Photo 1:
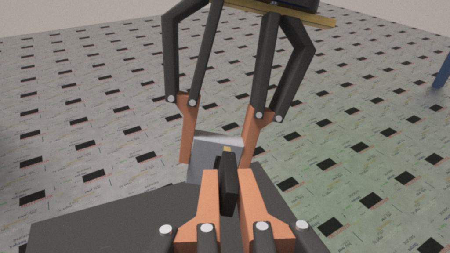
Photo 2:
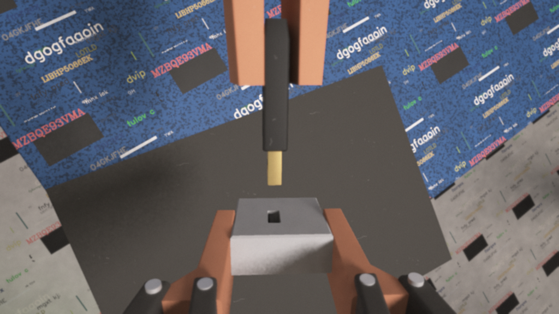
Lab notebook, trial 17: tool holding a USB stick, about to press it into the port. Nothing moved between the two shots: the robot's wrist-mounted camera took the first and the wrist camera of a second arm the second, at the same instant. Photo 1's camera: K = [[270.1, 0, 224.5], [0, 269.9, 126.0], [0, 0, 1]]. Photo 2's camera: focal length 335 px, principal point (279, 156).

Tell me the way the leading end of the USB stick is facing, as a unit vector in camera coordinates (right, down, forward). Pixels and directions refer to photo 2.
[-0.01, 0.97, 0.24]
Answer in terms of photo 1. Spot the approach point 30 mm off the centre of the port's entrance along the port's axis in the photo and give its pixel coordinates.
(218, 186)
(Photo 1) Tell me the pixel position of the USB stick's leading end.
(225, 154)
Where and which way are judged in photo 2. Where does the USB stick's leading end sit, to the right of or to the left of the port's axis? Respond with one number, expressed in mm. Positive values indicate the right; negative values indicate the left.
0.0
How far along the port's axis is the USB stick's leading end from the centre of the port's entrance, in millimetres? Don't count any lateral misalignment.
22.6 mm
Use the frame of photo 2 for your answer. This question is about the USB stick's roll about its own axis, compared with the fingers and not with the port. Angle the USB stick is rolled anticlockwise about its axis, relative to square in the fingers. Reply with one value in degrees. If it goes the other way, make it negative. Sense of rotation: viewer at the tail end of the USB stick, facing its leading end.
-12
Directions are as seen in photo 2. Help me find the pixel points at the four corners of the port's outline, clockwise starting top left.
(267, 210), (279, 210), (280, 222), (267, 223)
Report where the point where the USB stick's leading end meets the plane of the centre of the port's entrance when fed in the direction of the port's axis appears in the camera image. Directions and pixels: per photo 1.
(224, 139)
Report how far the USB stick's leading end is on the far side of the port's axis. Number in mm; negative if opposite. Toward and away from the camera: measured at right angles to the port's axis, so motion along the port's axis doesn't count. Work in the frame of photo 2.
-20.5
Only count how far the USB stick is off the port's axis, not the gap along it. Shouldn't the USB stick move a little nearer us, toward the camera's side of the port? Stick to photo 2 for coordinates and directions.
No
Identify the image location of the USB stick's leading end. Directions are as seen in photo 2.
(273, 179)
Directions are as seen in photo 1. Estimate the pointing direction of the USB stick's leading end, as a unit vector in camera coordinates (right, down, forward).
[-0.03, -0.38, 0.92]
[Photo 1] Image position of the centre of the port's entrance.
(217, 163)
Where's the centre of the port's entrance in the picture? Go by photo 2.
(273, 216)
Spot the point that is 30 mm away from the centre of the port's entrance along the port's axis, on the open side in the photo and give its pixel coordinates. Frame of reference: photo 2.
(274, 146)
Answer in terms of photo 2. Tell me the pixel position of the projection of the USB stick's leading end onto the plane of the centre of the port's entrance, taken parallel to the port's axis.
(273, 239)
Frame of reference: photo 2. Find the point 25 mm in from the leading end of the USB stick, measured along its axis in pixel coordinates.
(274, 107)
